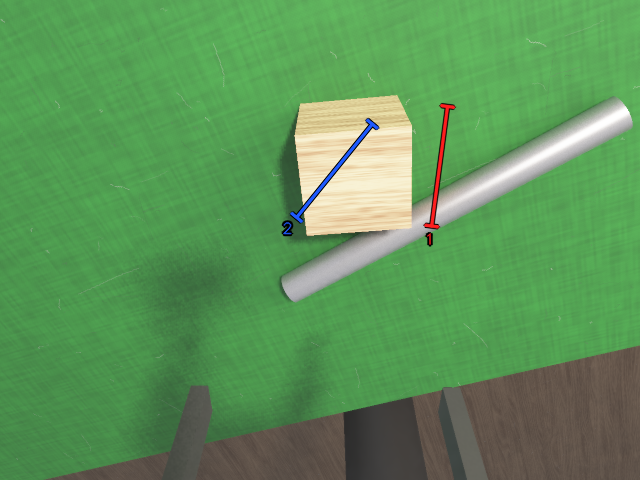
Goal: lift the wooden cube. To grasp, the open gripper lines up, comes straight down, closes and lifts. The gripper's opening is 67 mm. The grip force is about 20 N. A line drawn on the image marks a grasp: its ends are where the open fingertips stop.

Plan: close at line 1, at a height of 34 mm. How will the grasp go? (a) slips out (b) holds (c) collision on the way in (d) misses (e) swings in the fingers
d
